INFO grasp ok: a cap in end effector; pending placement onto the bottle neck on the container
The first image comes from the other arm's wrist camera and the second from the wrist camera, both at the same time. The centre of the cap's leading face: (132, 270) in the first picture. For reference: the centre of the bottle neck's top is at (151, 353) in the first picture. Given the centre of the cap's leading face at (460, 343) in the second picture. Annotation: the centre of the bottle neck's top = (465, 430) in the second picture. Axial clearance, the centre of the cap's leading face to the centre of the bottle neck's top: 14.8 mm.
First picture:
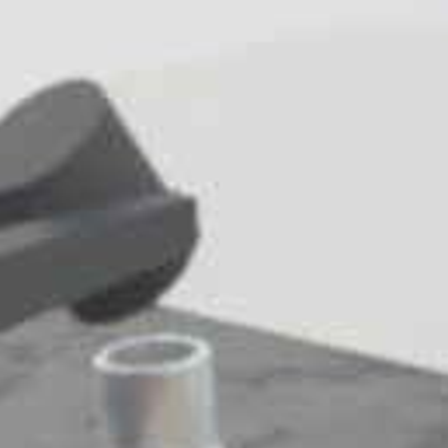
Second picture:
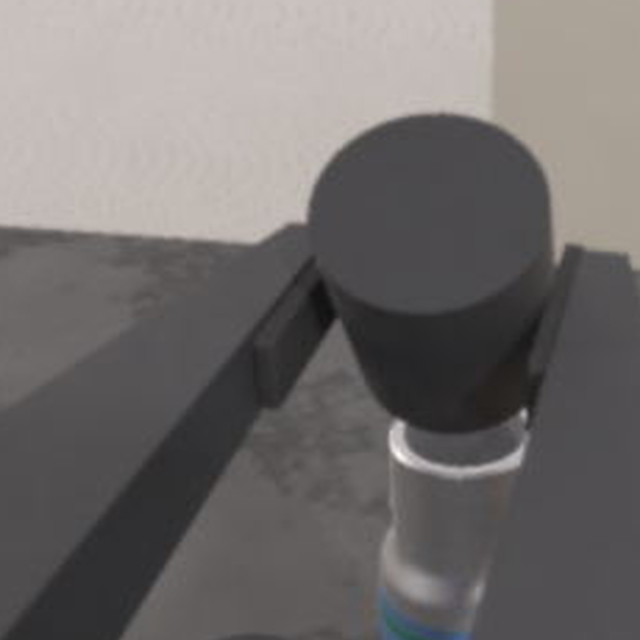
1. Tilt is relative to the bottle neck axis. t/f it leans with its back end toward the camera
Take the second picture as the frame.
true

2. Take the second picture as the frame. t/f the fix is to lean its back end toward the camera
false

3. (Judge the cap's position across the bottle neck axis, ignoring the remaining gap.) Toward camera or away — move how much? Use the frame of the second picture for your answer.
2.2 mm away from the camera.

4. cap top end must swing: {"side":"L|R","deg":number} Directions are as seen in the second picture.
{"side":"R","deg":6}

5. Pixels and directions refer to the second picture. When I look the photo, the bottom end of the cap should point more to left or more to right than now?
left

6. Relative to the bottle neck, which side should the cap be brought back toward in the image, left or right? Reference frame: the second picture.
Right

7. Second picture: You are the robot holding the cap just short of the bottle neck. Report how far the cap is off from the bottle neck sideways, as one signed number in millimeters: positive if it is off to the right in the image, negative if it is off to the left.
-0.7 mm
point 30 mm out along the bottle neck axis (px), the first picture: (135, 177)
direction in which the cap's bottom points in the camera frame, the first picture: [0.50, 0.59, 0.64]
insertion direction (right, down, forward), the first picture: [0.10, 0.90, 0.43]
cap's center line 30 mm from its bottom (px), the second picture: (431, 210)
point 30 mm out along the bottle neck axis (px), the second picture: (465, 227)
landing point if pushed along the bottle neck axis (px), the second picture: (460, 440)
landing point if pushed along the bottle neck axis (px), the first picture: (140, 356)

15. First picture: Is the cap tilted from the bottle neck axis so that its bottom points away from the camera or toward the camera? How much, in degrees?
away, 21°

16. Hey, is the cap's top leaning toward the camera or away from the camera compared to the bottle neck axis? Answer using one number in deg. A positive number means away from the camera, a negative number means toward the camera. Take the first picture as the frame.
-21

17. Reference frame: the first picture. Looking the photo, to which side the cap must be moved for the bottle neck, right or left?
Right
